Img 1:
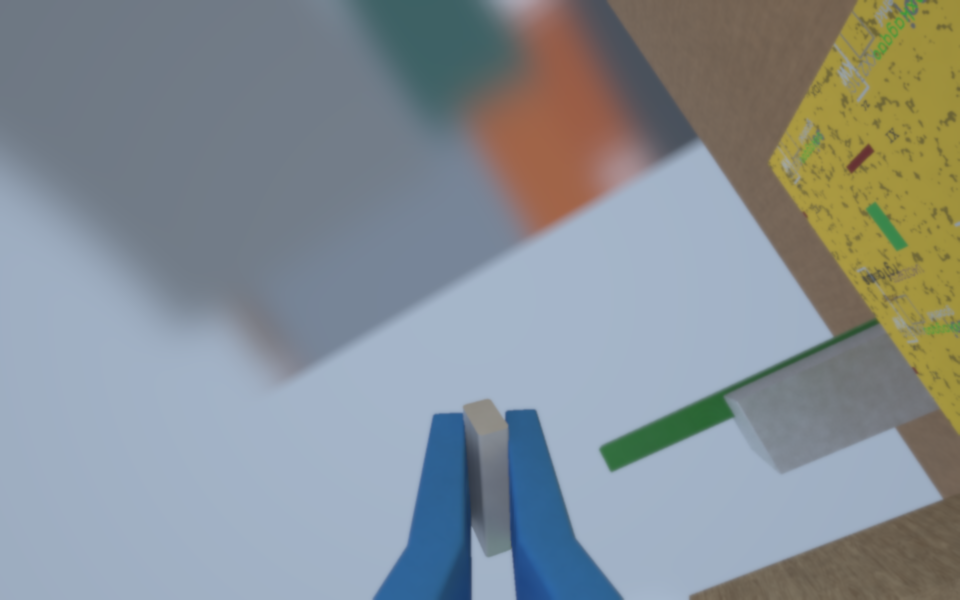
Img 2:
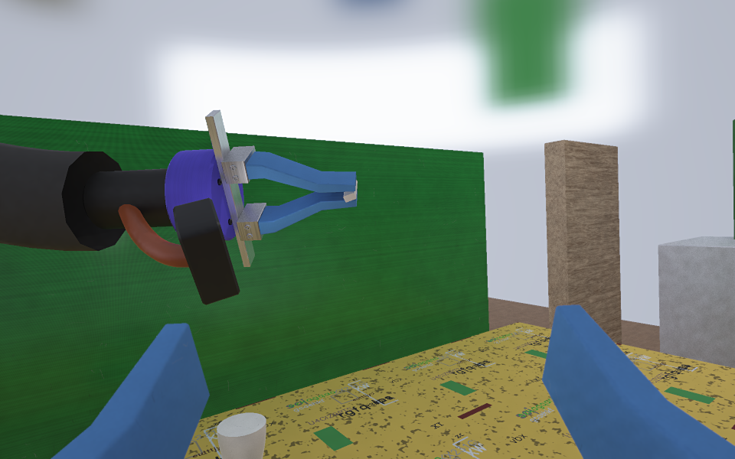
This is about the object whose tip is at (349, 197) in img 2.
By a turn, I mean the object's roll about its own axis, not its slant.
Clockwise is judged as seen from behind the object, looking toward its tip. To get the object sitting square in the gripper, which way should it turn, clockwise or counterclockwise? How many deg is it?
counterclockwise, 19 deg

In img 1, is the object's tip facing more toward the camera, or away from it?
toward

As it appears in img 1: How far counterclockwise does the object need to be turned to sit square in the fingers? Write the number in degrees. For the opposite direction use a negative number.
-19
